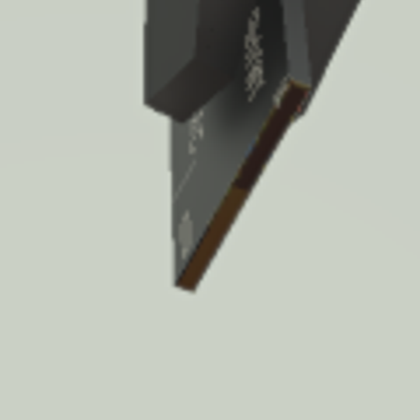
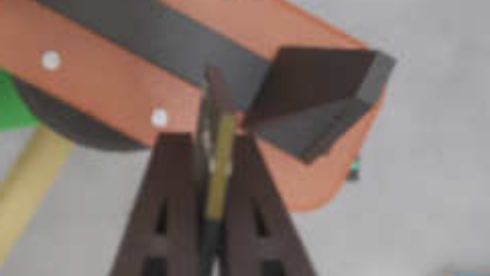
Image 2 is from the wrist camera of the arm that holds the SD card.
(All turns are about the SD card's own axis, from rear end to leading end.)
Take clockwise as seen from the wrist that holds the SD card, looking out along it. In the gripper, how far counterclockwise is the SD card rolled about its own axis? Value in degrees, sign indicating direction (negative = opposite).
-6
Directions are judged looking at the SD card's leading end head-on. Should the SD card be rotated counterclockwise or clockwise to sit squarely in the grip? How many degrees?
6° clockwise
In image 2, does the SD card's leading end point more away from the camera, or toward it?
away
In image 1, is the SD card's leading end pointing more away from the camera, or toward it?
toward
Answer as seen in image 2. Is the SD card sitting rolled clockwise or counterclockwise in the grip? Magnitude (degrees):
6° clockwise
